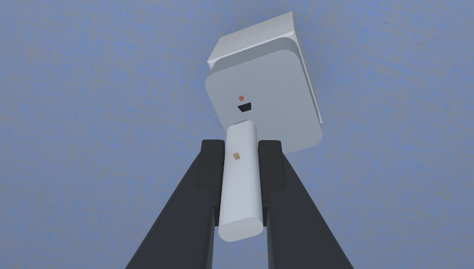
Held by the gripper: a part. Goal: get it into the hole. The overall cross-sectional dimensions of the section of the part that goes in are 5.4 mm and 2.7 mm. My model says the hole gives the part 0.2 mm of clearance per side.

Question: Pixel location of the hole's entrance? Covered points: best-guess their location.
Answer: (245, 107)
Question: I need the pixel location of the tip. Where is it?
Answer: (241, 124)
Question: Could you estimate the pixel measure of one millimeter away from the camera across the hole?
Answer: 2.2
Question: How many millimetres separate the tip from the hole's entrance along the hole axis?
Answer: 9 mm
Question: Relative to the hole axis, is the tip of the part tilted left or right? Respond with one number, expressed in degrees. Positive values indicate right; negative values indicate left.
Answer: -5
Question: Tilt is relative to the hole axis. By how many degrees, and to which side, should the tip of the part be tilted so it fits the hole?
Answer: 5° to the right
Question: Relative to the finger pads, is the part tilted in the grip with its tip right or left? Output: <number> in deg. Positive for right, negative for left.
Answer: 0
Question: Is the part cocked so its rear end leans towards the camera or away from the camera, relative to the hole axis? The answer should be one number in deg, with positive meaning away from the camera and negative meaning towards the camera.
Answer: -3
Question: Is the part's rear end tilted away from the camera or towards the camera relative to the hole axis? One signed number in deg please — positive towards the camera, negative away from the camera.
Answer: 3
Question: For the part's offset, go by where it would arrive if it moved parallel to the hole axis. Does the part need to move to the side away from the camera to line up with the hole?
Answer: No
